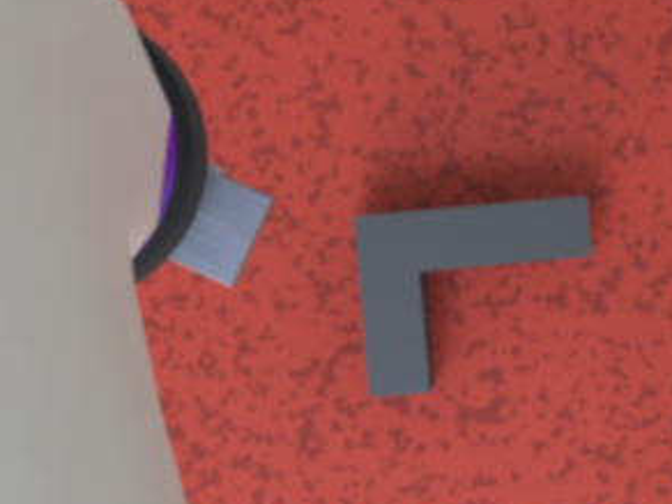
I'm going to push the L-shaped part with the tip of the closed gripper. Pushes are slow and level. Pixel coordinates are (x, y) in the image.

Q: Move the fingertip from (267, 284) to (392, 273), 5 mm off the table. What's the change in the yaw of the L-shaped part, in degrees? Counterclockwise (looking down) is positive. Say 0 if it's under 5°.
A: 0
